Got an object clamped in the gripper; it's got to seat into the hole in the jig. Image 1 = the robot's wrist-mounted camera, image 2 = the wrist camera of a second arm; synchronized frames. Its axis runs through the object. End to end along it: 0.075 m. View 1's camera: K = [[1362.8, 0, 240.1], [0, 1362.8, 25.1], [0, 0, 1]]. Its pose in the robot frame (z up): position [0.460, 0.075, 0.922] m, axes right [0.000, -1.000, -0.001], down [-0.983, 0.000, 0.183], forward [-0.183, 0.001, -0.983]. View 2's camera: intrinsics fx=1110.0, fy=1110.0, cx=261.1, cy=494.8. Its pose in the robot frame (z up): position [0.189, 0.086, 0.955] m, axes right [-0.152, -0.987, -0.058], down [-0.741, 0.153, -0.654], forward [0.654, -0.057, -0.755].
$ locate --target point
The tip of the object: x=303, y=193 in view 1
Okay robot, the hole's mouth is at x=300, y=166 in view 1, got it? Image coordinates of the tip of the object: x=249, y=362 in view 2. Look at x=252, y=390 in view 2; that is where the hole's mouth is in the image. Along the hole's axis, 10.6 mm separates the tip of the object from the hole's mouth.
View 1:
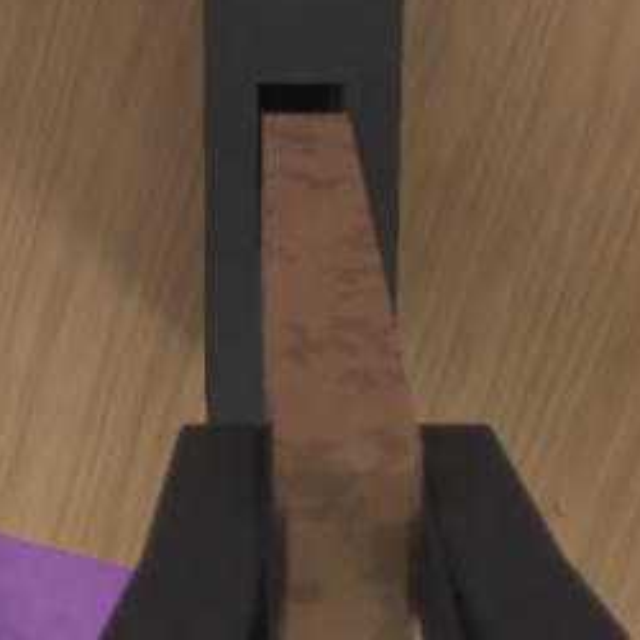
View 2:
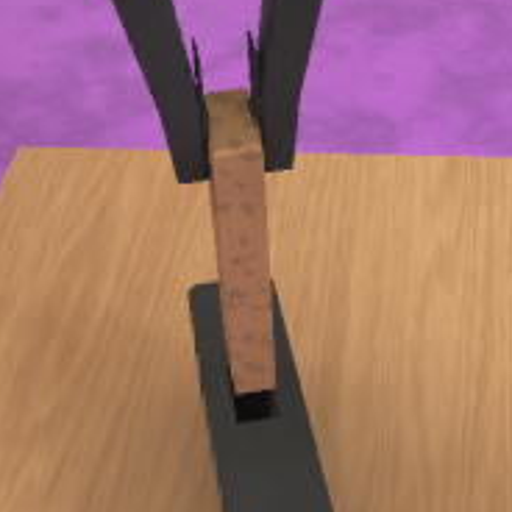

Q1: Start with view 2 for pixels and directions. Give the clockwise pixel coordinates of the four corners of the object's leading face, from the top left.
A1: x=228, y=338, x=260, y=333, x=272, y=388, x=239, y=393
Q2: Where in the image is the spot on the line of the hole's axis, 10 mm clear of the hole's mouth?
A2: x=249, y=363
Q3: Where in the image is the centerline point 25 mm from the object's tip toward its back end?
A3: x=244, y=293
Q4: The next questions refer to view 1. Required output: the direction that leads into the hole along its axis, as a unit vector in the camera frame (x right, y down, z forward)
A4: [0.00, -0.18, 0.98]
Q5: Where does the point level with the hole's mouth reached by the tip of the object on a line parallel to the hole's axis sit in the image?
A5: x=300, y=169
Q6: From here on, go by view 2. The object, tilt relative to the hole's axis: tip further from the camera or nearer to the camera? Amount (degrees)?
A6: Further, 5°
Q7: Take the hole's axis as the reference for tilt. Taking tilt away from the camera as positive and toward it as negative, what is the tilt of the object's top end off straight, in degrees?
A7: -5°
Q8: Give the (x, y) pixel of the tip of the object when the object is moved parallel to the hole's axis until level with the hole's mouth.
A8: x=252, y=391
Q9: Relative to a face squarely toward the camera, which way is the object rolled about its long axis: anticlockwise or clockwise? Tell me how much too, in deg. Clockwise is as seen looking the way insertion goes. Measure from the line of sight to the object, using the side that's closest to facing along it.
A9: Anticlockwise, 5°
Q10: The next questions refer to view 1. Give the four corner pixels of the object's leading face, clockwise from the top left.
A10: x=269, y=118, x=339, y=118, x=336, y=266, x=268, y=266
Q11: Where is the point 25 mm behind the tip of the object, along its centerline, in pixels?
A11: x=313, y=282
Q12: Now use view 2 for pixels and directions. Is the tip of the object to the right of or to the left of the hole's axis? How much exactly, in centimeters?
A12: 0.00 cm
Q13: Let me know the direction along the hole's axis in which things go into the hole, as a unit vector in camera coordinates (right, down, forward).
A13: [0.06, 0.65, 0.75]
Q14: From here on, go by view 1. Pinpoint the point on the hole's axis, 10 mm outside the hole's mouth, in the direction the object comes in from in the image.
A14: x=303, y=189
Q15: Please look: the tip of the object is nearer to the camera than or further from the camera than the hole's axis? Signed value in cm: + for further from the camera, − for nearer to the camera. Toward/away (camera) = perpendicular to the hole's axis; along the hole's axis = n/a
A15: 0.04
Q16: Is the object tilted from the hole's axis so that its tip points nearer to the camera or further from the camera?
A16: Nearer
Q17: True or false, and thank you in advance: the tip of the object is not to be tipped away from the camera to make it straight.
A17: False
